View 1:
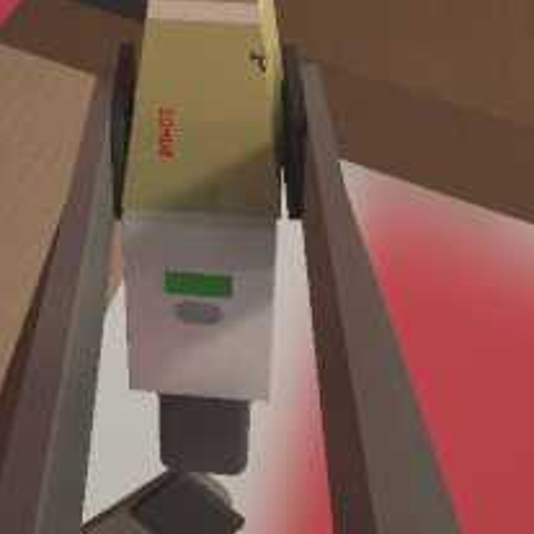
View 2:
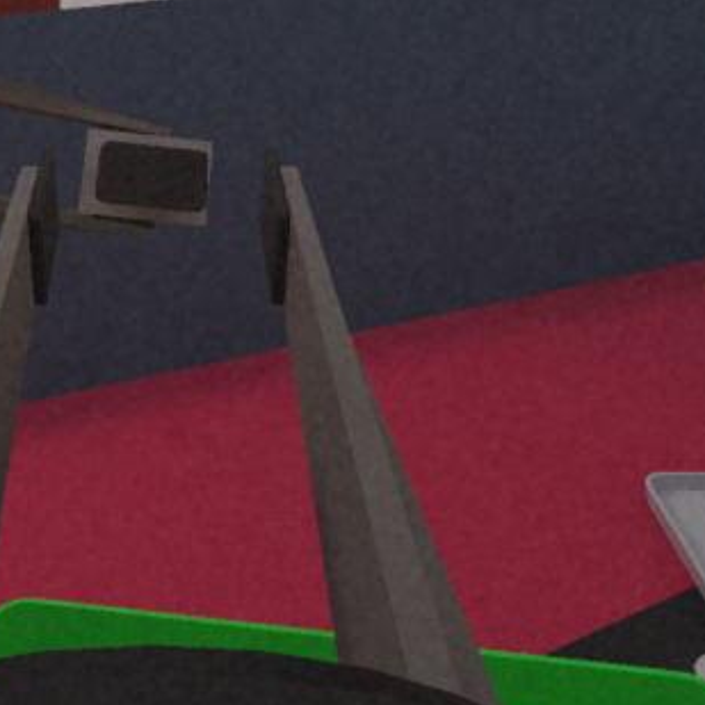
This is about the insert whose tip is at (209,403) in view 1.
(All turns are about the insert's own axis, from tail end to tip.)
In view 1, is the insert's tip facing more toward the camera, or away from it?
away
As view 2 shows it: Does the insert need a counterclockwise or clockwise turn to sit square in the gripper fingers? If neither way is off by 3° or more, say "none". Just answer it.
clockwise
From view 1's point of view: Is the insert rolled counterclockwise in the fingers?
no
